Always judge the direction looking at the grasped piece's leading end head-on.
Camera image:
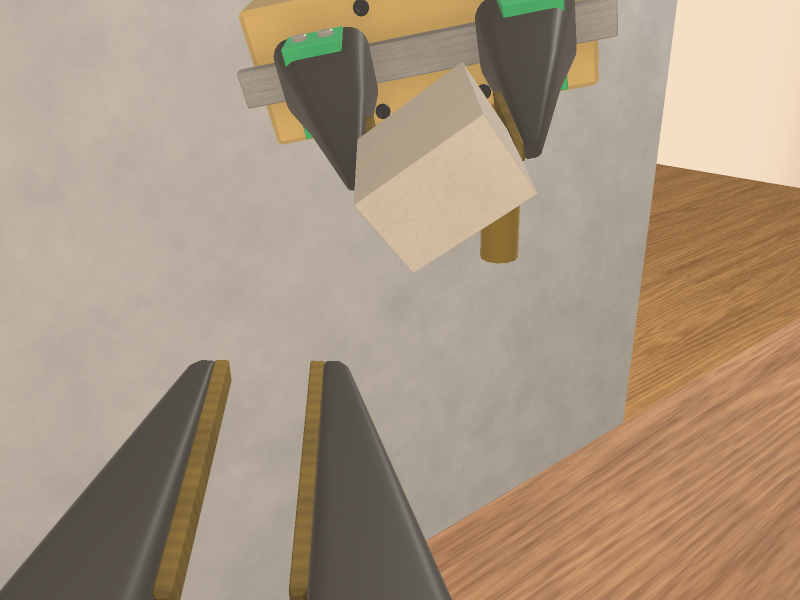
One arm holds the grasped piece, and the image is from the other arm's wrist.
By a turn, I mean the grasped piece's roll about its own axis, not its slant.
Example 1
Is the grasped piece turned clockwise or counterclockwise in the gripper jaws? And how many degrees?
counterclockwise, 26 degrees

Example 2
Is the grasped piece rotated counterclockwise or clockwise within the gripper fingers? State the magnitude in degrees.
counterclockwise, 26 degrees
